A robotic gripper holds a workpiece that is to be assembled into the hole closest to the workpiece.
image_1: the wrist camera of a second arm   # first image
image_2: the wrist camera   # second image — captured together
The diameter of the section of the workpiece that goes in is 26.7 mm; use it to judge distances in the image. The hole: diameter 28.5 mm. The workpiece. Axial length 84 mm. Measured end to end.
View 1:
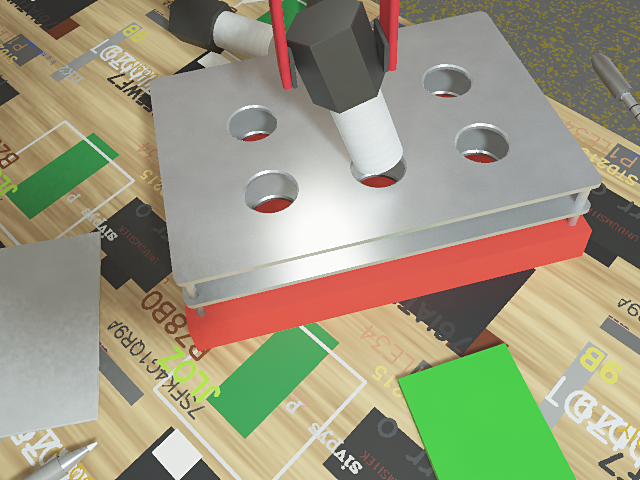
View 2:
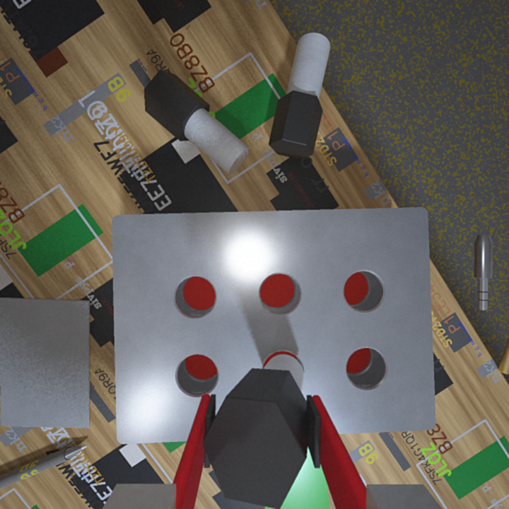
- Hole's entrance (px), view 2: (282, 371)
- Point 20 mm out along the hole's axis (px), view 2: (286, 386)
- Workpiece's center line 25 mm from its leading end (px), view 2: (278, 388)
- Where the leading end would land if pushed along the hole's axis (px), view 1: (378, 165)
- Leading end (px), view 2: (284, 375)

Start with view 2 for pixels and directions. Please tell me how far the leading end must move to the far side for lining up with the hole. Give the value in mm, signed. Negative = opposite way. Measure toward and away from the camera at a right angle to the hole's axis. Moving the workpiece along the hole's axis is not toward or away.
0.9

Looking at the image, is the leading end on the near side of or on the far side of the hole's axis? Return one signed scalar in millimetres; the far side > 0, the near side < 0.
-0.9

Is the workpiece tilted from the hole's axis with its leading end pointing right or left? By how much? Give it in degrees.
Right, 13°

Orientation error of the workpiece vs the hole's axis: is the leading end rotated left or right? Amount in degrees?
Right, 13°
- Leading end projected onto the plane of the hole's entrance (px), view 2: (282, 370)
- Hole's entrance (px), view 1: (378, 166)

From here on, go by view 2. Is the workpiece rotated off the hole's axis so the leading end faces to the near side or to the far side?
Far side
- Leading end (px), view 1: (378, 156)
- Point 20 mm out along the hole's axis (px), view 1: (378, 139)
